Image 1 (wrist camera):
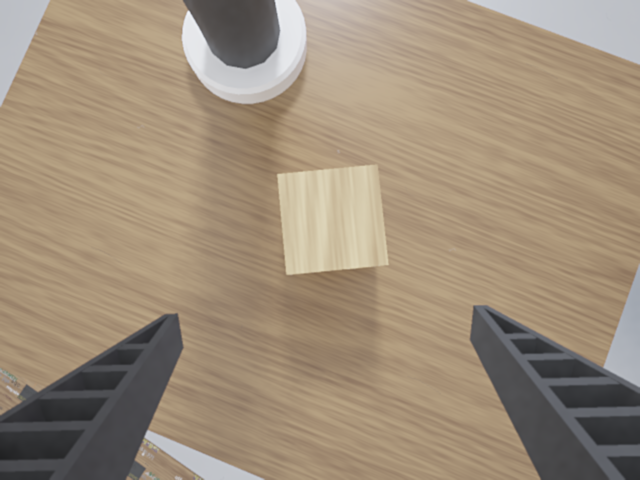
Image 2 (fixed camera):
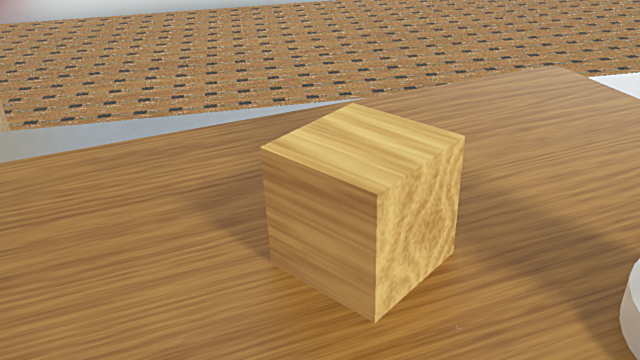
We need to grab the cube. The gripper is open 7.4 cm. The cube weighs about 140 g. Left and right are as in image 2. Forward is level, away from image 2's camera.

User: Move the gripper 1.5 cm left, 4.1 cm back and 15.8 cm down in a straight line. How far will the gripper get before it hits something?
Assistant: About 15.2 cm
